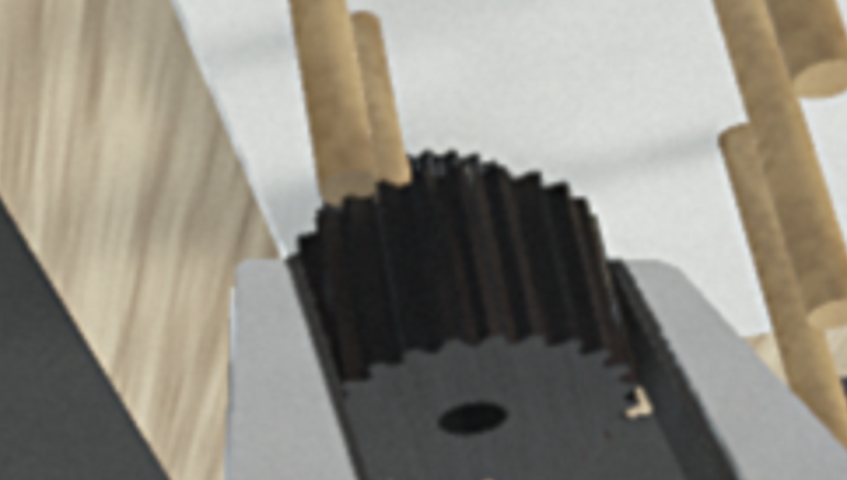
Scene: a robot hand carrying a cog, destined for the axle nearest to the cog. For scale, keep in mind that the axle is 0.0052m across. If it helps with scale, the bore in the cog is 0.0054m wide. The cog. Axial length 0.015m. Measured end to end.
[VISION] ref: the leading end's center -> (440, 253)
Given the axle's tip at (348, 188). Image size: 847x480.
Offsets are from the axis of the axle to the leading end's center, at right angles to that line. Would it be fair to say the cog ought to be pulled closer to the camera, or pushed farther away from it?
pushed

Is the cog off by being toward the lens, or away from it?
Toward the lens, 2 mm.
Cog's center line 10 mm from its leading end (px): (461, 358)
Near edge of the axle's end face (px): (345, 171)
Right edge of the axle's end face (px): (379, 182)
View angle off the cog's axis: 58°
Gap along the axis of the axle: 9 mm
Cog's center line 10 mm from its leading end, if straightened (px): (461, 358)
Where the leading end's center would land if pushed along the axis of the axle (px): (422, 159)
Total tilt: 0°
